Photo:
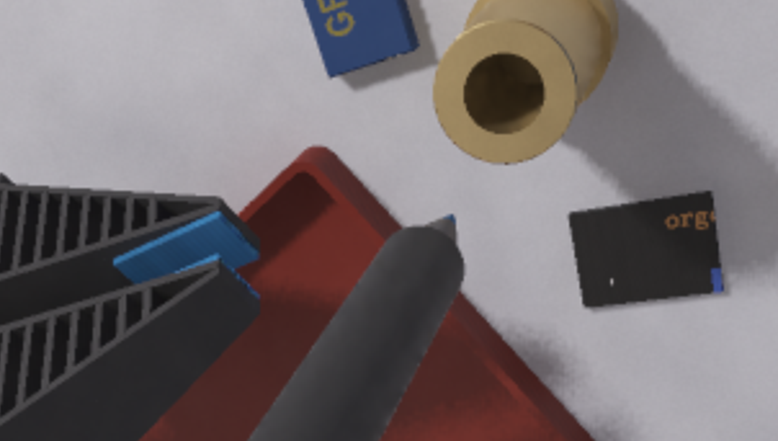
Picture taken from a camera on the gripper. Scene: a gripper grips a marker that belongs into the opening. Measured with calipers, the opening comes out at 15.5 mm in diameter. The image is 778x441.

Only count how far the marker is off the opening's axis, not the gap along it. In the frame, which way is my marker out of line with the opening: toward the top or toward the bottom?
bottom
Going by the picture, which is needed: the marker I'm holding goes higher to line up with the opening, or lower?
higher
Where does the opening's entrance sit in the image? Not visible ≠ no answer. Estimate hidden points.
x=503, y=94
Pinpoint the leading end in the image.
x=451, y=218
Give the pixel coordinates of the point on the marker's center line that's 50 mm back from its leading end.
x=375, y=342
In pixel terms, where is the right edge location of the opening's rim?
x=544, y=98
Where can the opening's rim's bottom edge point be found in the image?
x=499, y=134
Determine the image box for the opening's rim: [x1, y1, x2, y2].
[463, 53, 544, 134]
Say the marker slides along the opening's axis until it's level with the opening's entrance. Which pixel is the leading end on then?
x=493, y=148
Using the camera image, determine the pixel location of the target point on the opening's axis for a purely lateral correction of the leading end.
x=461, y=158
